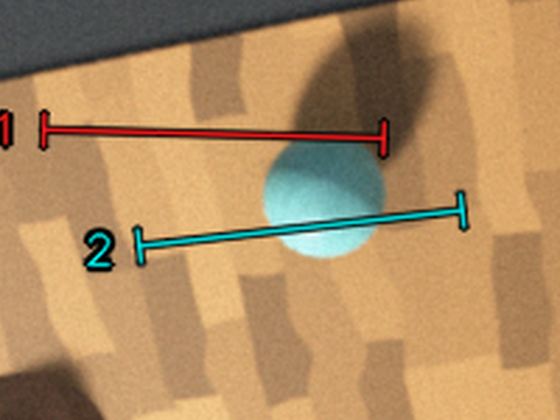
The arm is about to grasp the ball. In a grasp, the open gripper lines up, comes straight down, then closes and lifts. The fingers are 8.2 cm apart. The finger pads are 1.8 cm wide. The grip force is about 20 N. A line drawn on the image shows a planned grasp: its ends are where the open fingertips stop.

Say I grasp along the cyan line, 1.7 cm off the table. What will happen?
It's held firmly, and lifts cleanly.
